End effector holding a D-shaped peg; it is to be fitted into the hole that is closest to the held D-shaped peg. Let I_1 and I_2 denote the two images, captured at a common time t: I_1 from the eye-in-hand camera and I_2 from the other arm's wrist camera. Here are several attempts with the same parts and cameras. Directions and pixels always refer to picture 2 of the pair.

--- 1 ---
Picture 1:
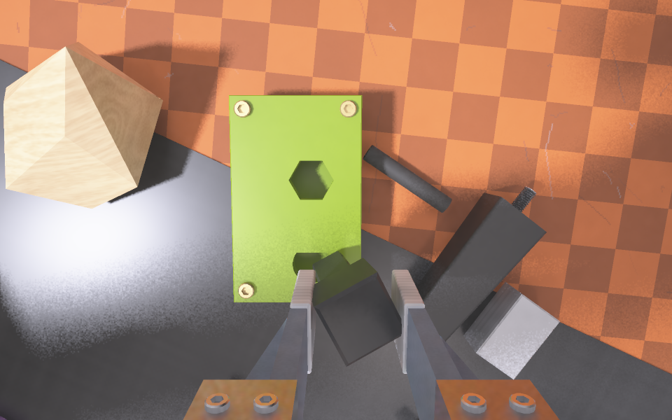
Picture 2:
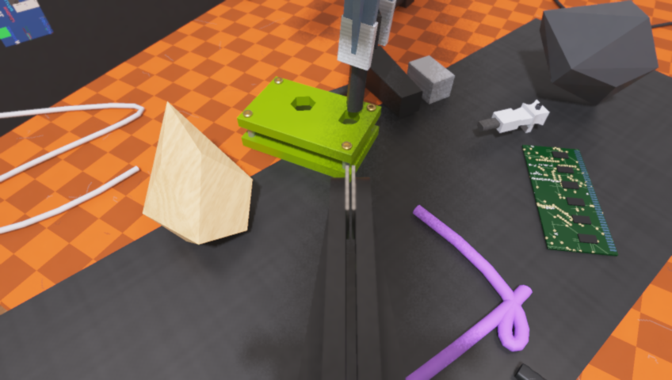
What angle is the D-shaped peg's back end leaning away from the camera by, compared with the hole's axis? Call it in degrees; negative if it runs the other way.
7.9
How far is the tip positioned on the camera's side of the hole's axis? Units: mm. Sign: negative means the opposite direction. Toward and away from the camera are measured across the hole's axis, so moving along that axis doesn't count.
-6.8
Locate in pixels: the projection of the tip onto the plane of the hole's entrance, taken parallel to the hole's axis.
(352, 110)
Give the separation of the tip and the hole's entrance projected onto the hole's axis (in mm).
2.7 mm

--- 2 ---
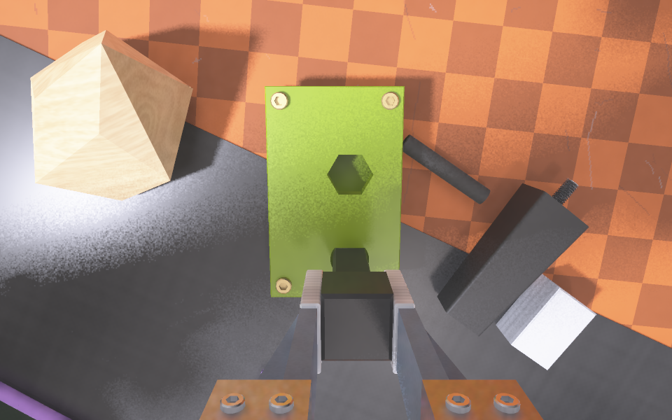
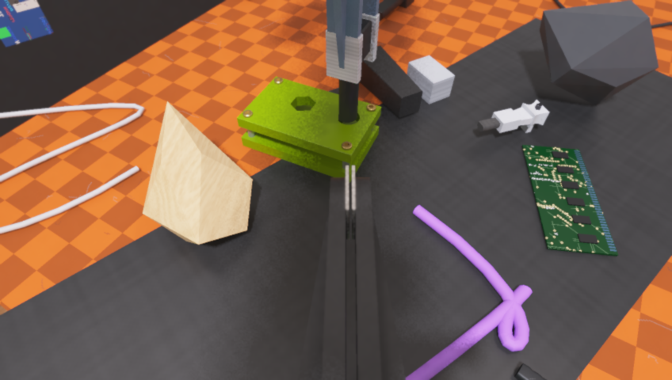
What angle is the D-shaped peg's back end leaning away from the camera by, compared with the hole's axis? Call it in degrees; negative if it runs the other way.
0.1
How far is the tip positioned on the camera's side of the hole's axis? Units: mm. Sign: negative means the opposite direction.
-0.4
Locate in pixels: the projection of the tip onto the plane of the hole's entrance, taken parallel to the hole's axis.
(347, 116)
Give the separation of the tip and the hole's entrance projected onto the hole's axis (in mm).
0.2 mm

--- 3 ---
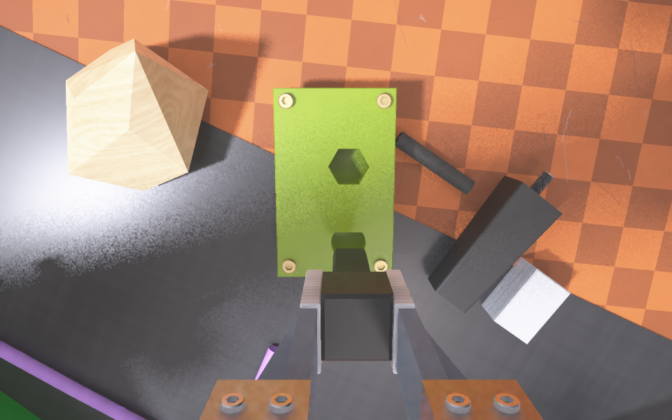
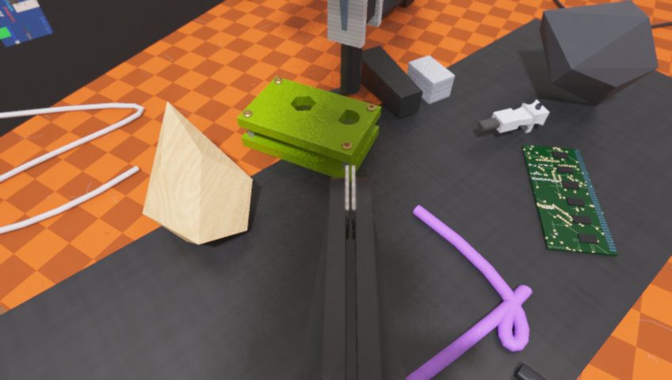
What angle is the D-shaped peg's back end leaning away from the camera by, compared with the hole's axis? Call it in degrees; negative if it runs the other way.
0.0
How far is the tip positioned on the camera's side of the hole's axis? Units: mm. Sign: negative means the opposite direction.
0.0
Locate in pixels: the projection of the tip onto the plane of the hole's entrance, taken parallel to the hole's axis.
(348, 117)
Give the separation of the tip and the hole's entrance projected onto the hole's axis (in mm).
23.0 mm

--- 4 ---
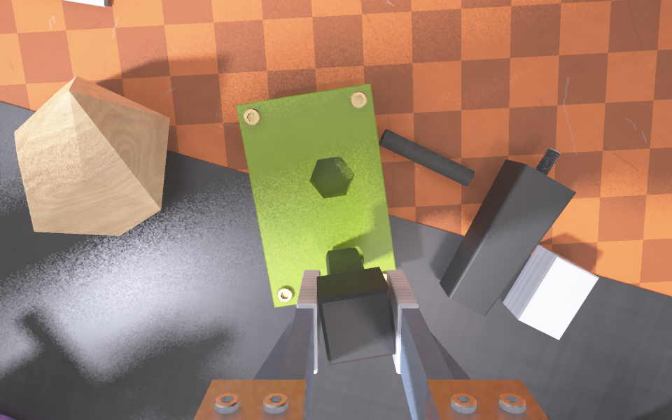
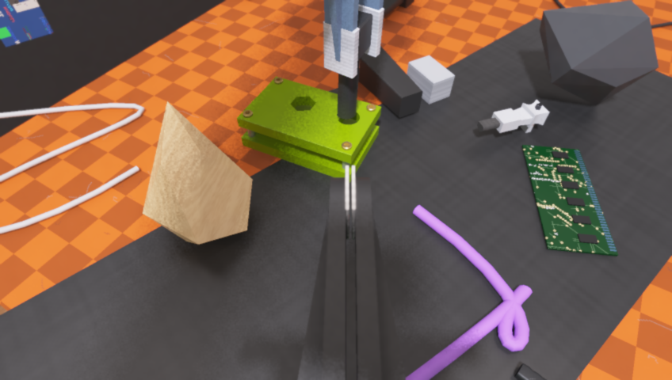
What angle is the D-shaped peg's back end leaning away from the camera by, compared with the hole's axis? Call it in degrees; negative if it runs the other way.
2.8
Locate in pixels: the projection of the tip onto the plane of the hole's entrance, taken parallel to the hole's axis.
(345, 117)
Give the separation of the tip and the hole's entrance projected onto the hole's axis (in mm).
3.3 mm

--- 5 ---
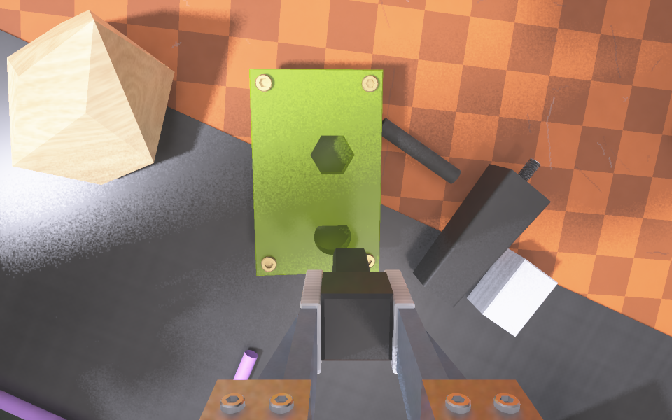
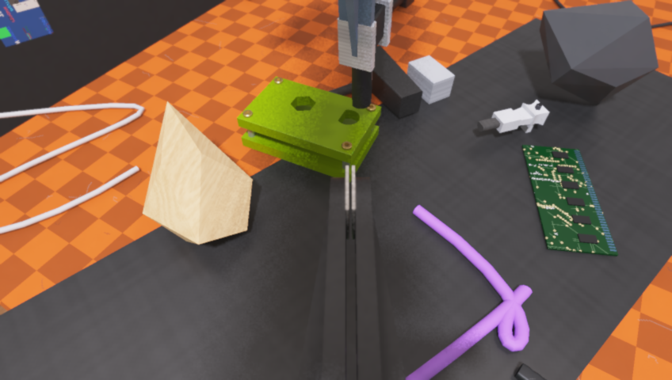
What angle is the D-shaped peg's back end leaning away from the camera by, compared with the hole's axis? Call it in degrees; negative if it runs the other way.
-5.1
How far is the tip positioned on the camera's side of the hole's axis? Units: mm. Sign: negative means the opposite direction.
-3.4
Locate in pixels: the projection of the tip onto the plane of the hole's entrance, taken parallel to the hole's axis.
(360, 114)
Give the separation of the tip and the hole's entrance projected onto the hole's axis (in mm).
10.2 mm
